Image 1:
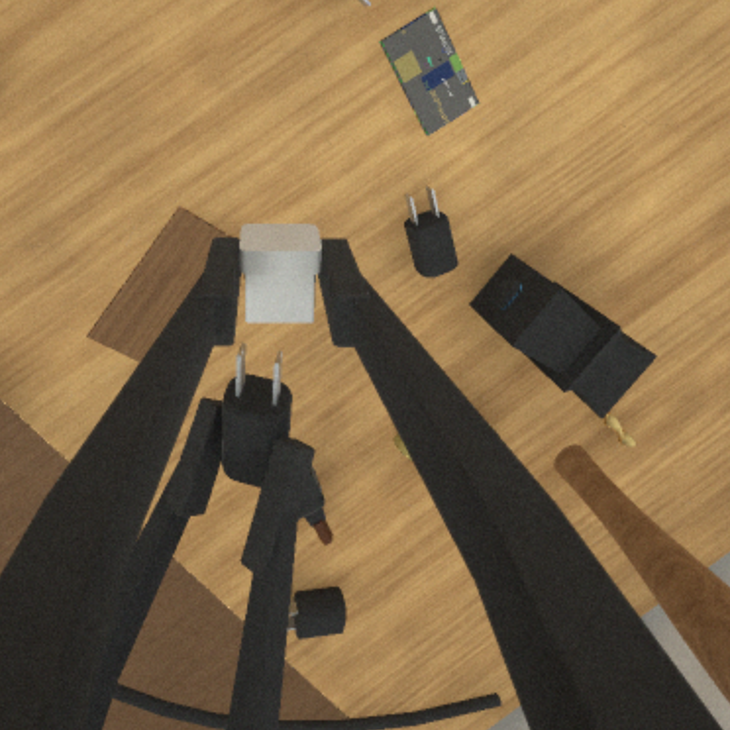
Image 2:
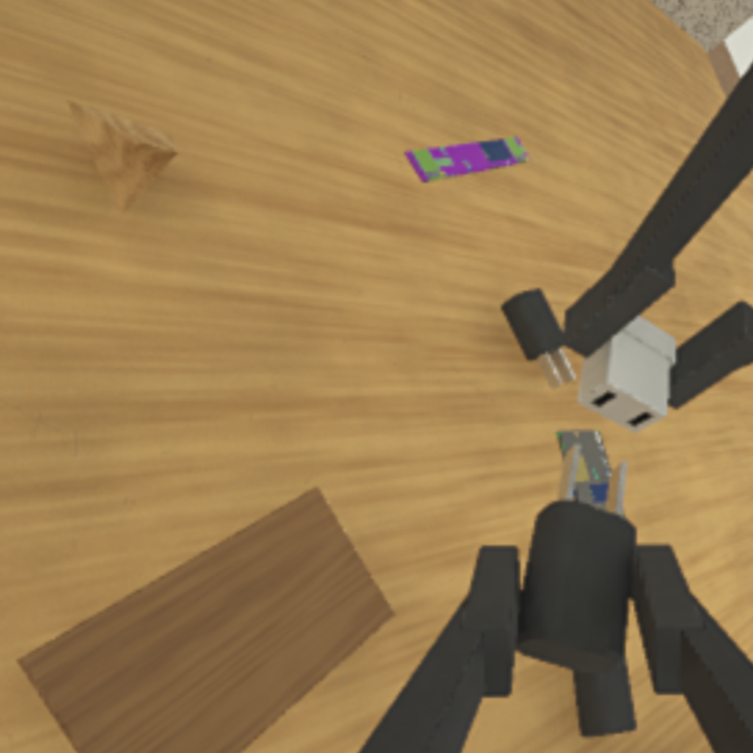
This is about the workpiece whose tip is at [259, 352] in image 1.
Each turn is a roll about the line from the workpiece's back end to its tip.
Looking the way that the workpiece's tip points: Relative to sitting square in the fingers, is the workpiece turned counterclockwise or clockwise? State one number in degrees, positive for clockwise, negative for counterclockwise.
23
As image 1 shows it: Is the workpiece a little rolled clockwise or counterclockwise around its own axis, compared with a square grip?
Counterclockwise
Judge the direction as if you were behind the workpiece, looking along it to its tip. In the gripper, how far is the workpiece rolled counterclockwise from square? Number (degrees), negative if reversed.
-23
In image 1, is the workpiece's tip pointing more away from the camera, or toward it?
Toward
